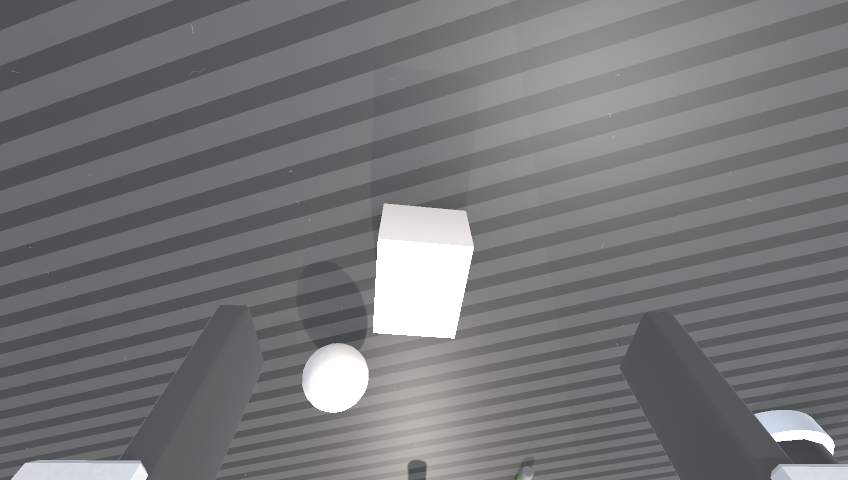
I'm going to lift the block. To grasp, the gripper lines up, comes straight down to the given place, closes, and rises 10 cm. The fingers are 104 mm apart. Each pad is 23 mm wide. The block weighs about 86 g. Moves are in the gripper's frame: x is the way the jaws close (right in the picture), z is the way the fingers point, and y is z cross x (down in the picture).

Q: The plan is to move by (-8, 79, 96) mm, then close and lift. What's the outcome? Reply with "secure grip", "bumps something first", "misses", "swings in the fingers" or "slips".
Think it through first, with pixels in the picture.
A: Open fingertips: (327, 309) and (499, 312)
Their height above the table: 11 mm
Way in: clear.
The fingers overlap it by 25 mm from their tips.
Width at the pads: 44 mm
Once gripped, the pads press on it head-on.
Weight: about 86 g
Center of mass: (419, 271), 29 mm horizontally from the middle of where it's gripped
The pads can hold that.
Answer: secure grip

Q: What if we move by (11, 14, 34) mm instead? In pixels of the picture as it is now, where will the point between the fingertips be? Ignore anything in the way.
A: (467, 294)

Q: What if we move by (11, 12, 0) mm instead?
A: (482, 363)

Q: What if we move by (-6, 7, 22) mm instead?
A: (422, 302)

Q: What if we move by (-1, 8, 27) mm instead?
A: (438, 295)

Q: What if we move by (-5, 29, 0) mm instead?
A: (425, 399)

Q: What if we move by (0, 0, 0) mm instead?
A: (444, 335)

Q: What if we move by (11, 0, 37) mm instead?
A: (470, 260)
